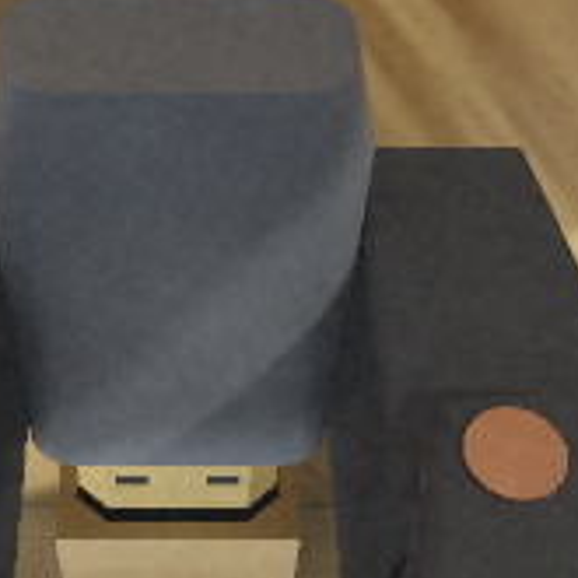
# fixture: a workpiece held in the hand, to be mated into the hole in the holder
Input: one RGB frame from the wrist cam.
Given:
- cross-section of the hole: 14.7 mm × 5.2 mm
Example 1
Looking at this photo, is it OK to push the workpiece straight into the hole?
Yes. It's lined up and straight, so push it straight in.

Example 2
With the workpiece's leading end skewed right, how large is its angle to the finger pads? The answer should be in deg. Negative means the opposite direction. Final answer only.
0

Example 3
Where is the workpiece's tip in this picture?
(177, 480)

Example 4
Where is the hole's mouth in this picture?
(177, 488)

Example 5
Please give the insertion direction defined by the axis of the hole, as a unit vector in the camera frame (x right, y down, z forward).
[0.00, 0.64, 0.77]

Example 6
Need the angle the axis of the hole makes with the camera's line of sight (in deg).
27°

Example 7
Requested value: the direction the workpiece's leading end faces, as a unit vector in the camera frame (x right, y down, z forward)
[0.00, 0.64, 0.77]

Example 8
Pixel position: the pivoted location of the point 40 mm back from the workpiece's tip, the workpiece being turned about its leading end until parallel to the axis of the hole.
(174, 90)

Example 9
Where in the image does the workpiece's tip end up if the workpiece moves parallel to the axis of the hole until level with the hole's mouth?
(177, 488)
